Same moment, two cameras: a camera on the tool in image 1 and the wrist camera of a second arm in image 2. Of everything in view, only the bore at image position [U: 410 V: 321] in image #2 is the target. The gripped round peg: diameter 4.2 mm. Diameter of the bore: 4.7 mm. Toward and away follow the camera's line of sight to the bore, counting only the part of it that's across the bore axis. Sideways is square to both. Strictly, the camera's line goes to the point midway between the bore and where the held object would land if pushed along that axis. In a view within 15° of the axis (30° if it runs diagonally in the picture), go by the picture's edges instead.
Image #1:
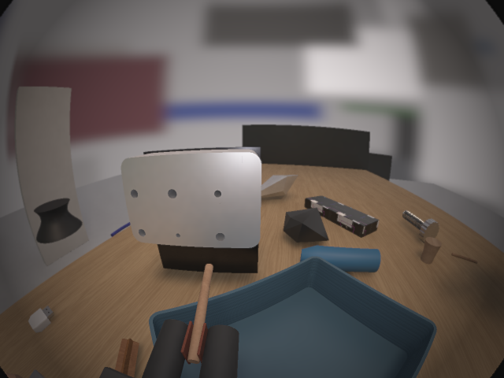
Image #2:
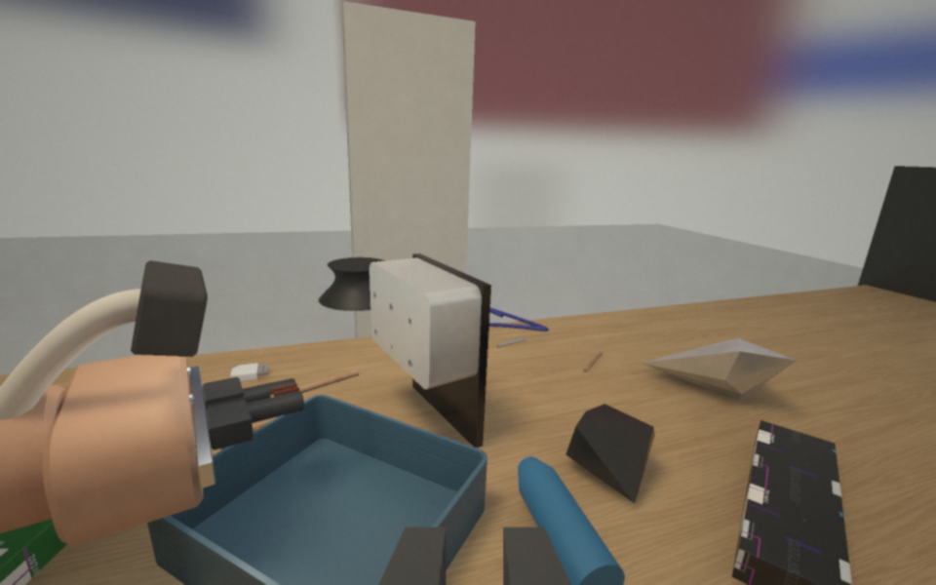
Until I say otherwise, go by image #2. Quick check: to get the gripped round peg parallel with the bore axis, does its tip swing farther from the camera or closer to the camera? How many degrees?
1 degree closer
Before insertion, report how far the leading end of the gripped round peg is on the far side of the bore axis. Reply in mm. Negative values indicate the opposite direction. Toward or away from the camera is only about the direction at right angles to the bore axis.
14
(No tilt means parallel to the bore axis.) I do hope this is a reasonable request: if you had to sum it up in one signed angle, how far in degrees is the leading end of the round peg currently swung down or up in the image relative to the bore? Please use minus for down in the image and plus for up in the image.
+4°
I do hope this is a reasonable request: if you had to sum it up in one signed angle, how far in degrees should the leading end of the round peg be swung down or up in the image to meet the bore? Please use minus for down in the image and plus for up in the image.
-4°
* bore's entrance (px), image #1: (217, 193)
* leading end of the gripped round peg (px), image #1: (209, 266)
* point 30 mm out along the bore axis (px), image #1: (208, 211)
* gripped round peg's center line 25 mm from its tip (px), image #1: (202, 303)
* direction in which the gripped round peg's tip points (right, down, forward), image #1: [-0.05, -0.32, 0.95]
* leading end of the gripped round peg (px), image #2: (357, 372)
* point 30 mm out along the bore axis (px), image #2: (367, 329)
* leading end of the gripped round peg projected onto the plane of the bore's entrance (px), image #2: (409, 360)
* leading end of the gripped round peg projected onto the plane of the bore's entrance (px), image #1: (218, 234)
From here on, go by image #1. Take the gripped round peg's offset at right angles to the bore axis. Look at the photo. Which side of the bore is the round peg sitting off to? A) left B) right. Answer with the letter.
B
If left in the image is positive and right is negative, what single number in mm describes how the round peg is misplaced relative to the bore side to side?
-10 mm
